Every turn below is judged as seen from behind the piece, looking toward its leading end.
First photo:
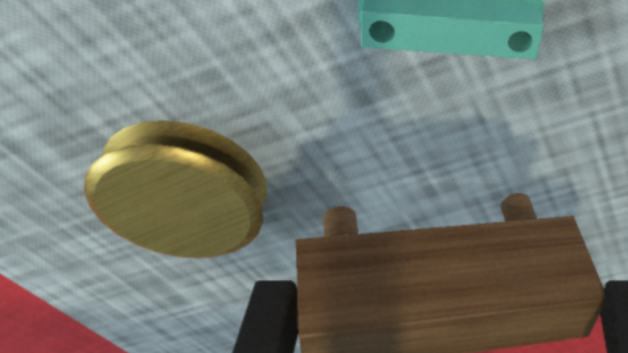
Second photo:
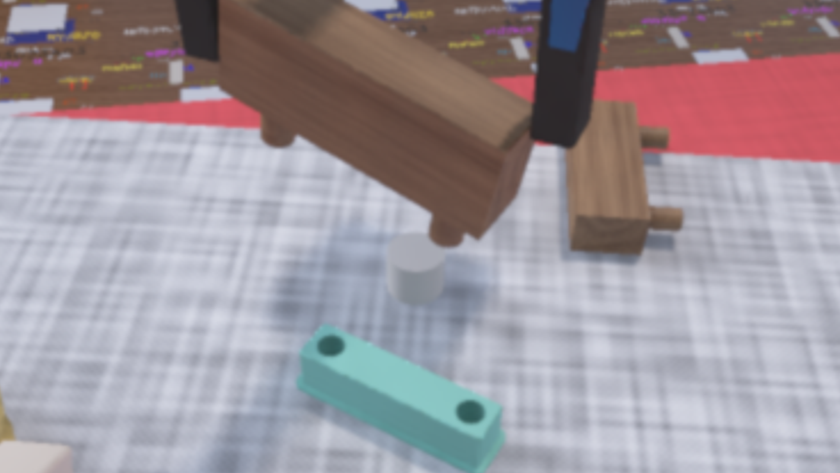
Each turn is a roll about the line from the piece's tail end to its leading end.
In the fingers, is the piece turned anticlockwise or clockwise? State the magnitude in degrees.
8° clockwise
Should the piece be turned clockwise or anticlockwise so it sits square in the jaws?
anticlockwise
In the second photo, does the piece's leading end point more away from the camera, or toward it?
away
